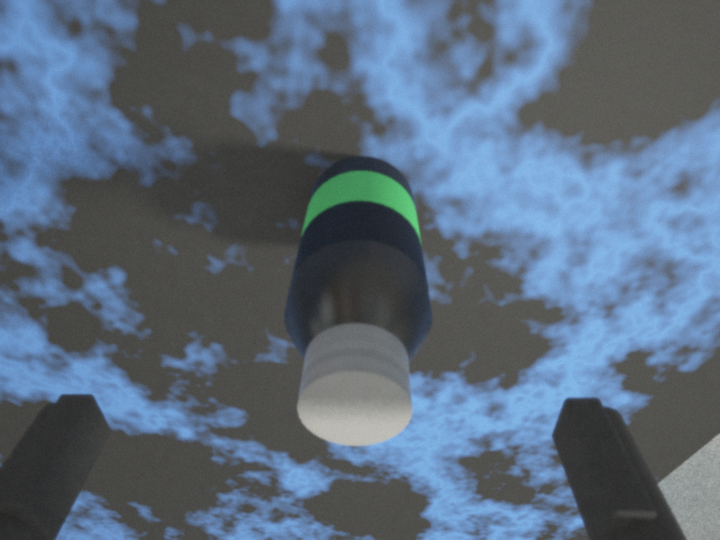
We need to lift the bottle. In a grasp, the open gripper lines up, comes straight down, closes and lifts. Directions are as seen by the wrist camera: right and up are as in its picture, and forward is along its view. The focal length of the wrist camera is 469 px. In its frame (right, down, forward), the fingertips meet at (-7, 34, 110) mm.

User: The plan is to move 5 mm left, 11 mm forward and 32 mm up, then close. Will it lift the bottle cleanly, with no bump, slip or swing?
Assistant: No.

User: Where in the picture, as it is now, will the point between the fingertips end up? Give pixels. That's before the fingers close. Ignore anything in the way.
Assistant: (310, 278)

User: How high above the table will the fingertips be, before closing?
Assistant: 85 mm
